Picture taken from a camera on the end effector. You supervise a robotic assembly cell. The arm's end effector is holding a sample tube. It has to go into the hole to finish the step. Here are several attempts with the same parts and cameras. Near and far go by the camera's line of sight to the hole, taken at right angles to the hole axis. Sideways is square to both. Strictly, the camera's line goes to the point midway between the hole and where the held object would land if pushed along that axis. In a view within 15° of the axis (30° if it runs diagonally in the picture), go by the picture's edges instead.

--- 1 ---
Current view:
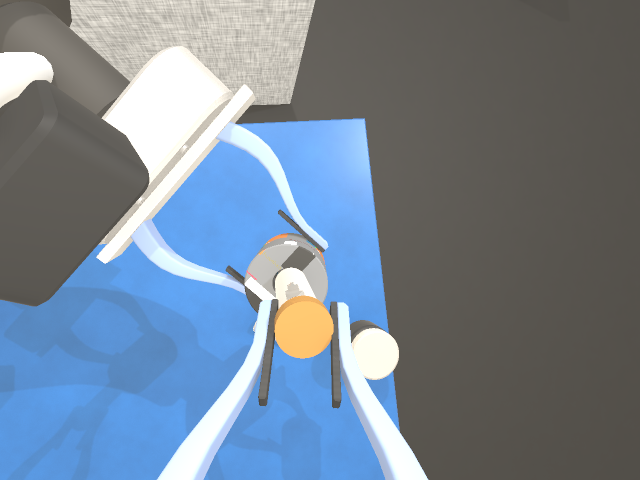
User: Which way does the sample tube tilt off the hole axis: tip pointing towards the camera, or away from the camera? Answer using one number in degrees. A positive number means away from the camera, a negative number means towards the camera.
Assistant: 4.2
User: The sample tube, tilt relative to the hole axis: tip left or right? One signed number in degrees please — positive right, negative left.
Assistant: -6.5
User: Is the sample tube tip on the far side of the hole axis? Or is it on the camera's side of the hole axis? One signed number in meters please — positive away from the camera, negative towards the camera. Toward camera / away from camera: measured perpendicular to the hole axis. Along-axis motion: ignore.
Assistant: -0.0016
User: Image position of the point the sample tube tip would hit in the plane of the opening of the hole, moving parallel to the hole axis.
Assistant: [291, 280]
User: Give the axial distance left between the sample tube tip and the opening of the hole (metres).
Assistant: 0.0033 m

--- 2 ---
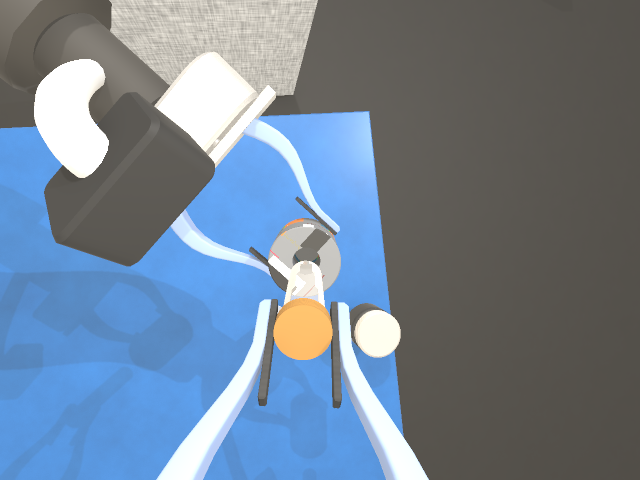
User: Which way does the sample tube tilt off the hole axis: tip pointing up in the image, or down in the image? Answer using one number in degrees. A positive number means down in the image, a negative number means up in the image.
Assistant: 0.0
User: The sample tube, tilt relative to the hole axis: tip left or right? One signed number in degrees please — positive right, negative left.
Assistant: 0.0
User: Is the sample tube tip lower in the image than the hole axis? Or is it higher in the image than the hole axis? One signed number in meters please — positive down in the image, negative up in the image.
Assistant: 0.0000
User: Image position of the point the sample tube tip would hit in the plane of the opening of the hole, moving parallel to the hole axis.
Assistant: [306, 261]
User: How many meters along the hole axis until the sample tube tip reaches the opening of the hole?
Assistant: Hard to tell from nearly end-on: probably 0.0170 to 0.0380 m. A look from the side would help.

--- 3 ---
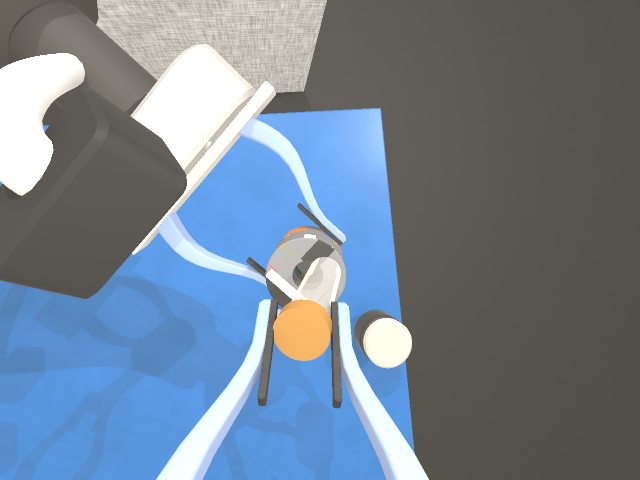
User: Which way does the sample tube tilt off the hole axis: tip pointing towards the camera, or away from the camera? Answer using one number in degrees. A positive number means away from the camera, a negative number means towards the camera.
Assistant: -2.5
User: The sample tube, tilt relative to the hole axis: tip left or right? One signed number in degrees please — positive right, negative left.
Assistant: 7.5
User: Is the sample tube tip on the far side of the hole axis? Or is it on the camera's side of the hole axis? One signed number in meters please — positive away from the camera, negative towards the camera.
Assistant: -0.0055
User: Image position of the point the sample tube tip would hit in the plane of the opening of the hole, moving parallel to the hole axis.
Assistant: [325, 266]
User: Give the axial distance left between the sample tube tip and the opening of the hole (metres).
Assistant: 0.0088 m

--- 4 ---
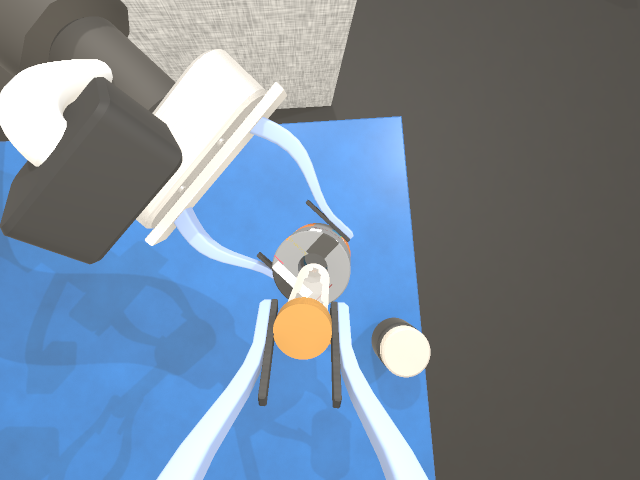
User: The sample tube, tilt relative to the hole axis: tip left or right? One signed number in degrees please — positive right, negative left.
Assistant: -2.8
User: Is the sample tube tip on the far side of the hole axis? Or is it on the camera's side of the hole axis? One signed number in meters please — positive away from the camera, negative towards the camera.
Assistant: 0.0010
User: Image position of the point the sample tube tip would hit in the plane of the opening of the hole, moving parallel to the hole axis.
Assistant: [316, 271]
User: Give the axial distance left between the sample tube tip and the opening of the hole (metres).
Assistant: 0.0134 m

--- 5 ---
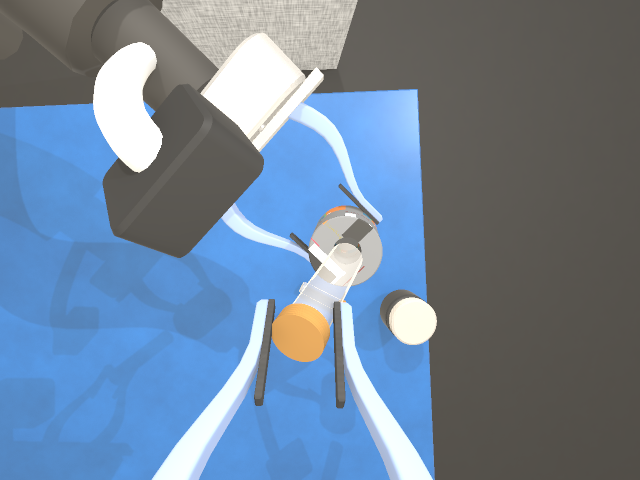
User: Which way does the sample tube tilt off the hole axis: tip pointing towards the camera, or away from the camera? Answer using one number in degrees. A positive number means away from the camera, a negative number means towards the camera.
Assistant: -9.0
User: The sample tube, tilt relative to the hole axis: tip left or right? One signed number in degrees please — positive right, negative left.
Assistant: 14.6
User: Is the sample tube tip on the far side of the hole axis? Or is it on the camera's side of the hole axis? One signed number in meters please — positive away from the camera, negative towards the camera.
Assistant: -0.0059
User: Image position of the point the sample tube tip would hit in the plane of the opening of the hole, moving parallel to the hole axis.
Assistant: [347, 241]
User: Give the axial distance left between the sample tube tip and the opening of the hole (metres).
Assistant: 0.0299 m
